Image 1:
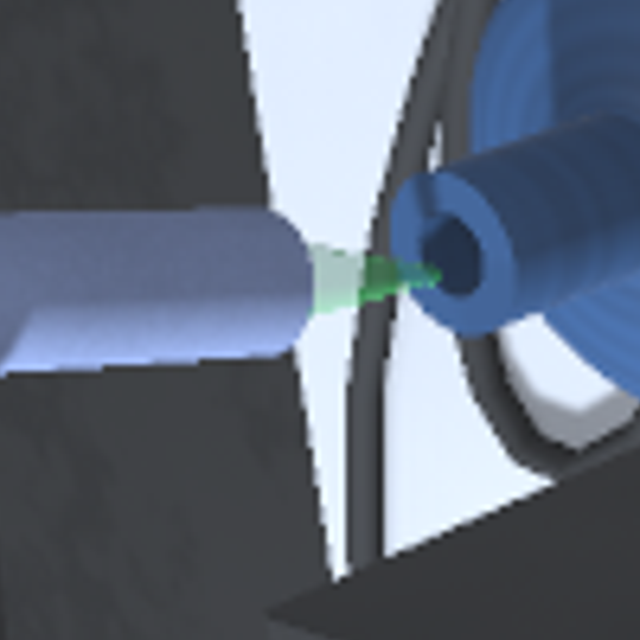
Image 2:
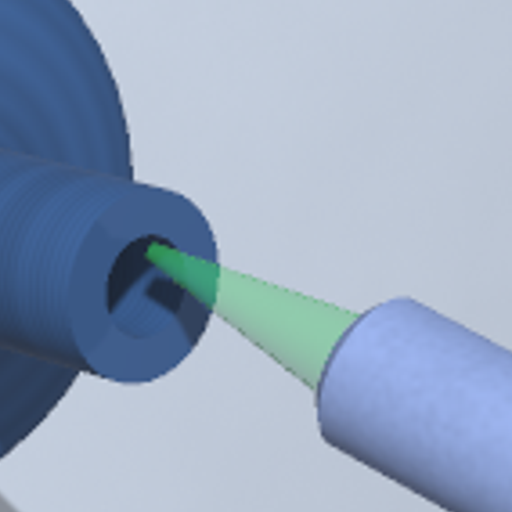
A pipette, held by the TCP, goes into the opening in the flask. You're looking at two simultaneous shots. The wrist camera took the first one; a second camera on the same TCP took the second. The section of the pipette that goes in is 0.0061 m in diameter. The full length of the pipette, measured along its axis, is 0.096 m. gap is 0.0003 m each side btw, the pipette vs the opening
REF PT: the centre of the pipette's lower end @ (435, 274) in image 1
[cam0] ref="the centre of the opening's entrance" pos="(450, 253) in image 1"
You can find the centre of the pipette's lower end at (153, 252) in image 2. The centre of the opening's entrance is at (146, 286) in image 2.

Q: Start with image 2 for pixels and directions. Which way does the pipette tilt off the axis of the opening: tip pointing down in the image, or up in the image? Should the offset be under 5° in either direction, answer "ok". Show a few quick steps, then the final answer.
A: Tip at (153, 252)
20 mm back along its center line: (403, 389)
If it were straight, that would be at (396, 316)
The difference has a component of 69.2 px down in the image
At about 16.34 px/mm, that's 69.2 / 16.34 = 4.2 mm
Its tail end leans asin(4.2 / 20) = 12° that way, so its tip points up in the image
So: Up
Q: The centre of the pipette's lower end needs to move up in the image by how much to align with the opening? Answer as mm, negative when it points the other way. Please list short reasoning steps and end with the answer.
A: Tip at (153, 252), opening at (146, 286)
Gap along the axis ≈ 0.3 mm
Pushed straight in, it lands at (149, 251)
Its miss has a component of 35.2 px up in the image
Scale that way ≈ 15.53 px/mm
Offset = 35.2 / 15.53 = 2.3 mm
So: -2.3
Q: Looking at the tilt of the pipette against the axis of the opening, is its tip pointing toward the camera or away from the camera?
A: Toward
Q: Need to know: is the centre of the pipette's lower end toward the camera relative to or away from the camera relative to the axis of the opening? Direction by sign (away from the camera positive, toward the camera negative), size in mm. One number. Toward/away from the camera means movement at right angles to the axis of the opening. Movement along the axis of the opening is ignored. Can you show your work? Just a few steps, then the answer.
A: Image 2: tip at (153, 252), opening at (146, 286)
Image 1: tip at (435, 274), opening at (450, 253)
Let g be the gap along the axis, d the offset away from image 2's camera, and s the offset downward in image 2
s ≈ -2.3 mm
In image 2 it looks -0.2 mm out along the axis: 0.72 g + 0.69 d + 0.01 s = -0.2
In image 1 it looks 1.1 mm across the axis (down is positive): -0.97 d - 0.23 s = 1.1
Solving: g = 0.3 mm, d = -0.6 mm
So: -0.6
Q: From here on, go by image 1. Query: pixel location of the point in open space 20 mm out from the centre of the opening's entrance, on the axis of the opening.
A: (240, 330)
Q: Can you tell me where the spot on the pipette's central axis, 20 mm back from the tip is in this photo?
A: (237, 282)
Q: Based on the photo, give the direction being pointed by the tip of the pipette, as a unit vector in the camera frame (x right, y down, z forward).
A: [0.86, 0.01, 0.52]
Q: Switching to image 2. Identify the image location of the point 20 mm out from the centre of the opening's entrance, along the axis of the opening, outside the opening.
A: (388, 353)
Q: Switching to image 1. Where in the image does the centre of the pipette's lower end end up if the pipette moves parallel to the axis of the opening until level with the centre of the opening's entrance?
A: (438, 273)
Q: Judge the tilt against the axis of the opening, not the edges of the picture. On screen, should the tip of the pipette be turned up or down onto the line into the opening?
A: up
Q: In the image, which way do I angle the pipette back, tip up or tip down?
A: Tip up
